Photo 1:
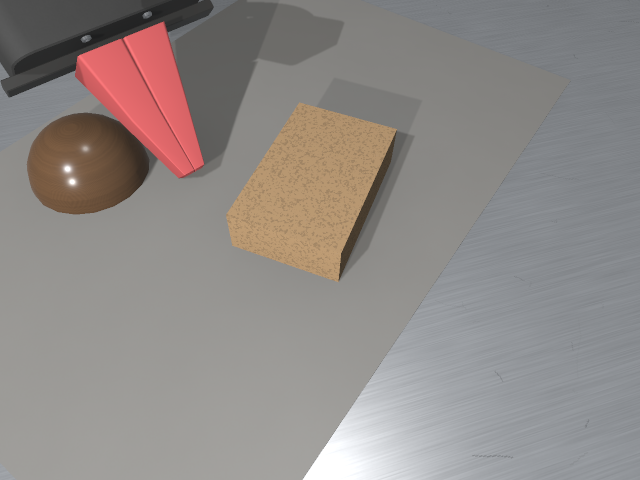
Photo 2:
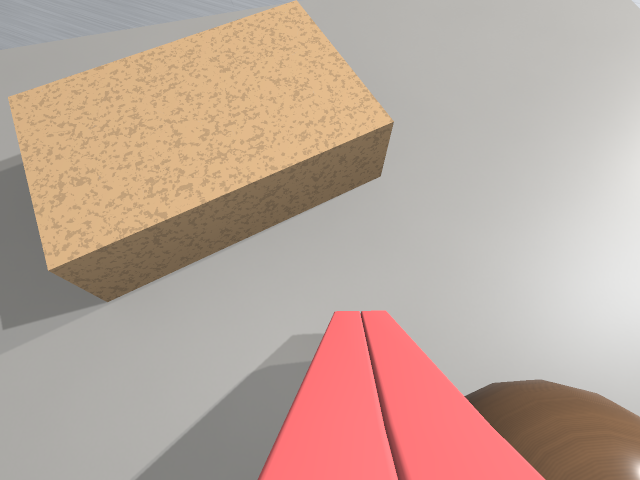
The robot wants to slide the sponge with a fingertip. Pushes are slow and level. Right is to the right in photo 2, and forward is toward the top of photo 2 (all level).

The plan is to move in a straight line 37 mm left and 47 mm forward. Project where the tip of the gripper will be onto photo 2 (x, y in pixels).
(237, 185)

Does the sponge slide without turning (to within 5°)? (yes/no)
yes
